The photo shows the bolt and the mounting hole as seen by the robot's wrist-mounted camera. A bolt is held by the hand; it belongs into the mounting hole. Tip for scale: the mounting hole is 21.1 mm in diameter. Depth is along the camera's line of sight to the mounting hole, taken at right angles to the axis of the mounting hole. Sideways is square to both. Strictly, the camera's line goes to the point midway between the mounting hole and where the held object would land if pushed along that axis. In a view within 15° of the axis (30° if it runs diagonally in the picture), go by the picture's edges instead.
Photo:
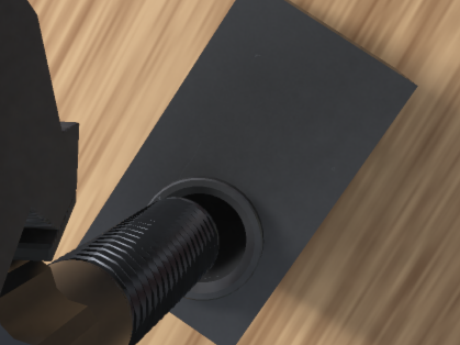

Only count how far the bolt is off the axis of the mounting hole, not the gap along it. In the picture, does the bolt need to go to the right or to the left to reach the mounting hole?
It needs to go to the right.
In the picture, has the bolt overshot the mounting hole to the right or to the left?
It has overshot to the left.
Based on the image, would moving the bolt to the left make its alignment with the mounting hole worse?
Yes
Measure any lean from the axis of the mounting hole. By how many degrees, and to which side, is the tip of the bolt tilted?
7° to the right
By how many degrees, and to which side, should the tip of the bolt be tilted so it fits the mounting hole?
7° to the left
